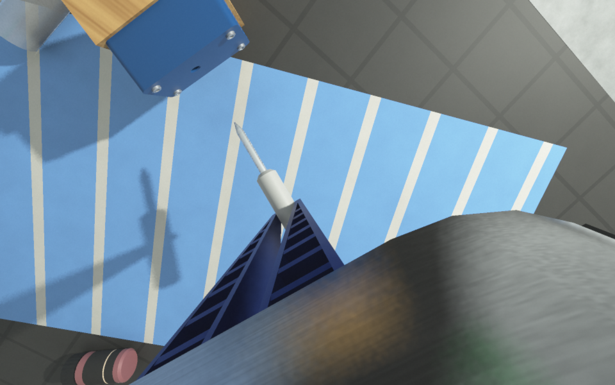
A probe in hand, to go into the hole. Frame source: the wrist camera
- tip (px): (234, 122)
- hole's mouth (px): (195, 69)
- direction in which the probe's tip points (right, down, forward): [-0.51, -0.85, 0.07]
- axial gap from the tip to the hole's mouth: 31.7 mm
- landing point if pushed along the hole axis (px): (198, 69)
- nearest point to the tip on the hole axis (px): (232, 123)
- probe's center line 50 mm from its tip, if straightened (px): (284, 195)
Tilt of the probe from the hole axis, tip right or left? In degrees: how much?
right, 4°
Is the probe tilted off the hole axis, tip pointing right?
yes
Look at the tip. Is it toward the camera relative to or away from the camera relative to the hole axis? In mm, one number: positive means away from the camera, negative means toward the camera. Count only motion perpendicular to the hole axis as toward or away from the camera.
2.0
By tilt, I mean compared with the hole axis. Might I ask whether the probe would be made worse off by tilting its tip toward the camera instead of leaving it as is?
No
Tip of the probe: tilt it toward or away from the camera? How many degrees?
Toward, 18°
